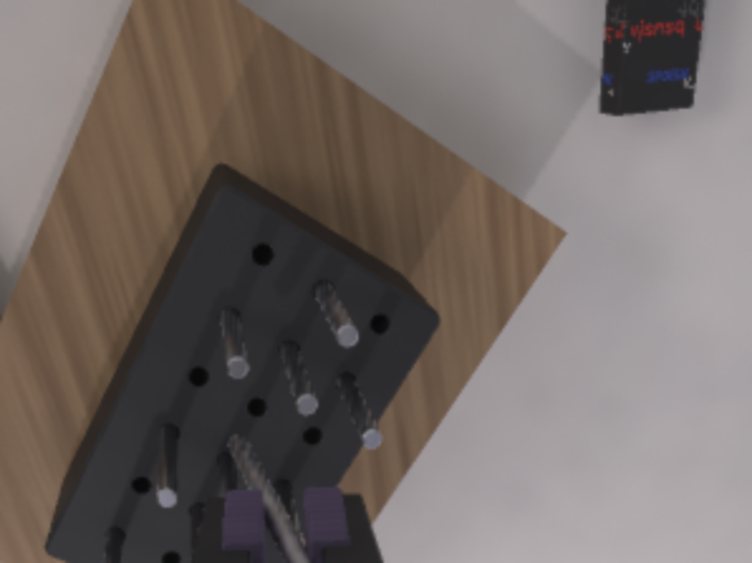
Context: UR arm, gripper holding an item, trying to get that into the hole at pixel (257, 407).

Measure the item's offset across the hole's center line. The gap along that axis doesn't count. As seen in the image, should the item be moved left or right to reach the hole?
Right
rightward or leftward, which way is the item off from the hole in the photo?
leftward
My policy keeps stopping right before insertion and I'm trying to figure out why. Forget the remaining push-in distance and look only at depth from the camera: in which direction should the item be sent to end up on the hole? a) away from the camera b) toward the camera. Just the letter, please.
a
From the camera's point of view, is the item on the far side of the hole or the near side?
The near side
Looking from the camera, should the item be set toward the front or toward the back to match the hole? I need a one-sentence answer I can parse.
It should be set toward the back.
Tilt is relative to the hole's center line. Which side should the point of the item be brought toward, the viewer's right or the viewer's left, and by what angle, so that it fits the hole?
The viewer's right, 8°
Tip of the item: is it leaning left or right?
Left.
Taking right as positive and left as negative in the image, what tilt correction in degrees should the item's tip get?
8°
